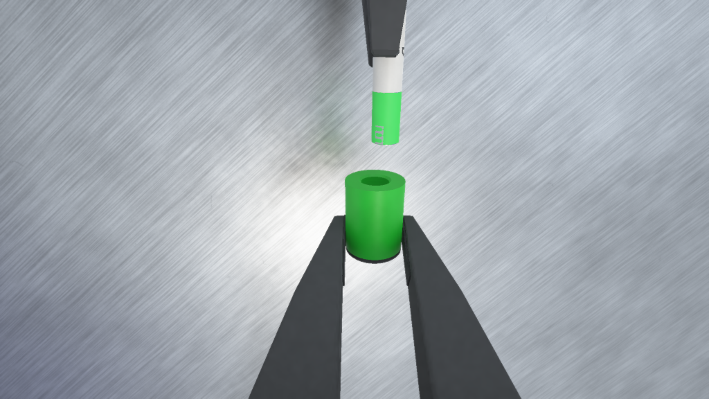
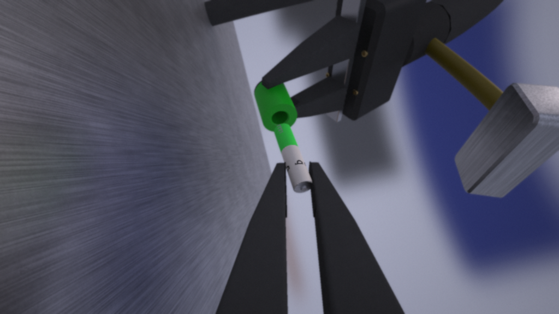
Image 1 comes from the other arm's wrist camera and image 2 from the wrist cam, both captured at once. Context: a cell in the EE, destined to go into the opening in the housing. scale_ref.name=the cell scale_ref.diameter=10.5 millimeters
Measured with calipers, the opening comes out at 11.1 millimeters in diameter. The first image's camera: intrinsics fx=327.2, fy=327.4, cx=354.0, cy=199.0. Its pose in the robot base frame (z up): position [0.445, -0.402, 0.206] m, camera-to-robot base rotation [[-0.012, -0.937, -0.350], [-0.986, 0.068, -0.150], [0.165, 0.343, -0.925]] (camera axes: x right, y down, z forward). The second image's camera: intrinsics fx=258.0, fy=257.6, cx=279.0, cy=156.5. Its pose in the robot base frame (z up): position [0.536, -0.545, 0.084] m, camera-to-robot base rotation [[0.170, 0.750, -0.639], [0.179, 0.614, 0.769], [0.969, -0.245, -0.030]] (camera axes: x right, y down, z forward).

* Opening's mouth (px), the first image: (375, 179)
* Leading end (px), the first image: (385, 142)
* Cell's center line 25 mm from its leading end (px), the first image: (387, 71)
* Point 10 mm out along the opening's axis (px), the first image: (375, 154)
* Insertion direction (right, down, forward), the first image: [0.00, 0.91, 0.41]
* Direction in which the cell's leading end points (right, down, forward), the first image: [0.00, 0.91, 0.41]
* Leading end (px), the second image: (282, 129)
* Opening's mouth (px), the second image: (280, 118)
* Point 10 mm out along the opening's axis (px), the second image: (283, 128)
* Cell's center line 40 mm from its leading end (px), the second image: (301, 181)
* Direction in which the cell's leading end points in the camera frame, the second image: [-0.24, -0.73, 0.64]
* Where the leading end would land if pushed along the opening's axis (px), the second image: (276, 114)
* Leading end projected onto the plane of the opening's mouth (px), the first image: (383, 177)
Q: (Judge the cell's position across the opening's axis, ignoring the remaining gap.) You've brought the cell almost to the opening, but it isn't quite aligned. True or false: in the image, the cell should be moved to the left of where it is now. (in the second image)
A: False
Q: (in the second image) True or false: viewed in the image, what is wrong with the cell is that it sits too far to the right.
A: False
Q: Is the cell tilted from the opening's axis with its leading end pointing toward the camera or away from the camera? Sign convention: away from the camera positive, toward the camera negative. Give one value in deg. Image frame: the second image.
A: 0
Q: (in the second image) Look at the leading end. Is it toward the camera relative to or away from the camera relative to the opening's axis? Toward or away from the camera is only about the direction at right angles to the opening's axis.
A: Toward
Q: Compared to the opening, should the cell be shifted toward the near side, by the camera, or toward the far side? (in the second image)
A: Toward the far side, 4.0 mm.
